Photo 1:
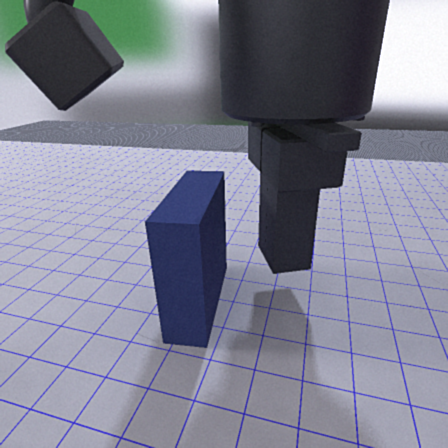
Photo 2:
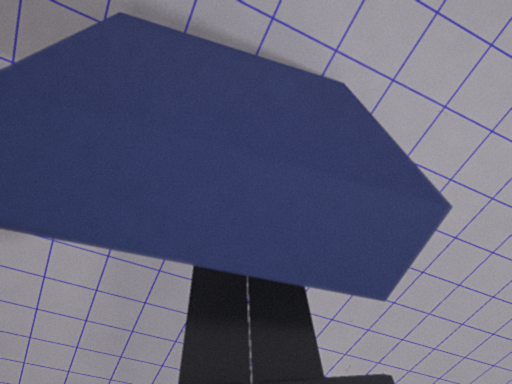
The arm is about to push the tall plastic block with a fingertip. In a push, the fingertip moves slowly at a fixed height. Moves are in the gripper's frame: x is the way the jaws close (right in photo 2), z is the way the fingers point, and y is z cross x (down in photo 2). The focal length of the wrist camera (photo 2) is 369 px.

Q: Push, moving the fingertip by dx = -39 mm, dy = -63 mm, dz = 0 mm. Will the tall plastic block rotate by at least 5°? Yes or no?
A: Yes

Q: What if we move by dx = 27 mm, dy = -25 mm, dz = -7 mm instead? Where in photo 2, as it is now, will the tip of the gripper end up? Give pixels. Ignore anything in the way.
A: [349, 192]

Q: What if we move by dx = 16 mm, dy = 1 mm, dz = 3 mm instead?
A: [298, 247]
